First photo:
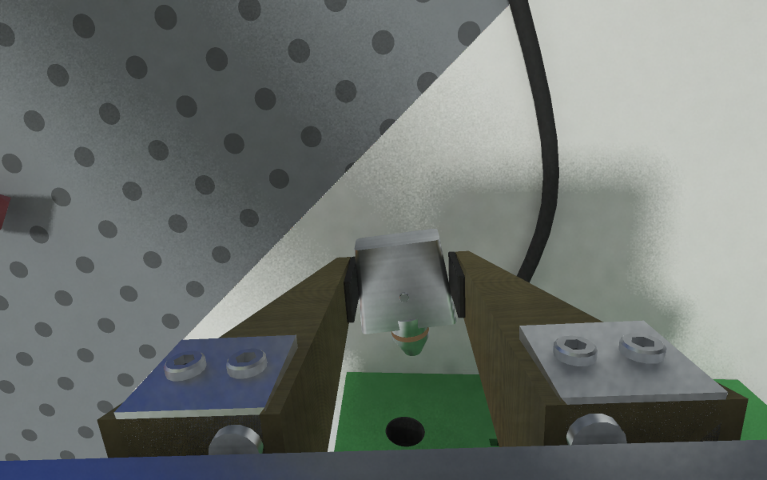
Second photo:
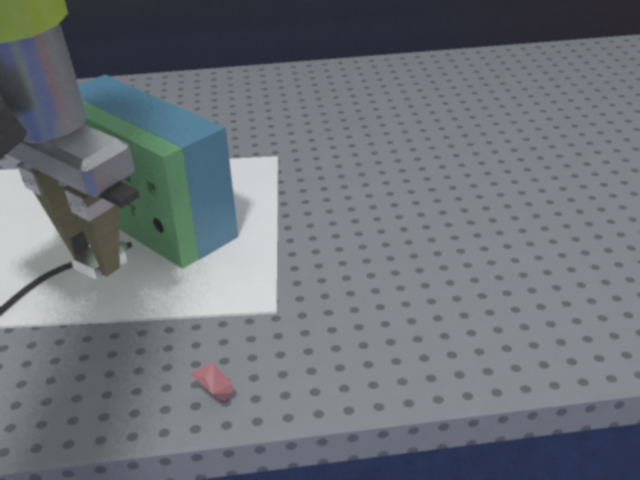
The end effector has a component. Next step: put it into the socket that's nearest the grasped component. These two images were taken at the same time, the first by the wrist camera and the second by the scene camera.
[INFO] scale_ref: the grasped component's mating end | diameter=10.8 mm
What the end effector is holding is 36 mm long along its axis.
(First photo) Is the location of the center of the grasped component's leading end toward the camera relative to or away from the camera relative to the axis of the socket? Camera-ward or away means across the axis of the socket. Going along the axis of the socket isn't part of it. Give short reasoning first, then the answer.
The first photo: leading end at (413, 350), socket at (405, 431)
The second photo: leading end at (124, 244), socket at (158, 225)
Let g be the gap along the axis, d the offset away from the first photo's camera, and s the offset to the right in the first photo
s ≈ 1.7 mm
In the first photo it looks 21.8 mm out along the axis: 0.72 g + 0.7 d - 0.01 s = 21.8
In the second photo it looks 0.6 mm across the axis (down is positive): 0.77 d - 0.64 s = 0.6
Solving: g = 28.2 mm, d = 2.2 mm
Answer: away
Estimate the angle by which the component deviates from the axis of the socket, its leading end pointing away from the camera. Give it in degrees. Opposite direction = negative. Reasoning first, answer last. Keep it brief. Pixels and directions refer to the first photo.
Leading end at (413, 350)
30 mm back along its center line: (399, 259)
If it were straight, that would be at (416, 256)
The difference has a component of 2.5 px toward the camera
At about 1.45 px/mm, that's 2.5 / 1.45 = 1.7 mm
Its rear end leans asin(1.7 / 30) = 3° that way, so its leading end points away from the camera
Answer: 3
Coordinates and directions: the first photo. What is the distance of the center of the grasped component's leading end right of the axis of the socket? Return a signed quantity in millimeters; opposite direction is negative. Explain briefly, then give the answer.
Leading end at (413, 350), socket at (405, 431)
Gap along the axis ≈ 28.2 mm
Pushed straight in, it lands at (410, 426)
Its miss has a component of 5.3 px right
Scale that way ≈ 3.19 px/mm
Offset = 5.3 / 3.19 = 1.7 mm
Answer: 1.7
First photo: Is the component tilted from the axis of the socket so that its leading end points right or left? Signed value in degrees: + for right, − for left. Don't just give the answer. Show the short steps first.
Leading end at (413, 350)
30 mm back along its center line: (399, 259)
If it were straight, that would be at (416, 256)
The difference has a component of 16.5 px left
At about 3.73 px/mm, that's 16.5 / 3.73 = 4.4 mm
Its rear end leans asin(4.4 / 30) = 8° that way, so its leading end points right
Answer: 8
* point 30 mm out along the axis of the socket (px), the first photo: (407, 349)
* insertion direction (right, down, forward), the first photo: [0.00, 0.94, 0.35]
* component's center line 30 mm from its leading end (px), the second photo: (90, 264)
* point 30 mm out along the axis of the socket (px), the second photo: (123, 244)
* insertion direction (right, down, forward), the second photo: [0.68, -0.44, 0.59]
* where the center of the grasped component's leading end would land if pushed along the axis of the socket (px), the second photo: (157, 226)
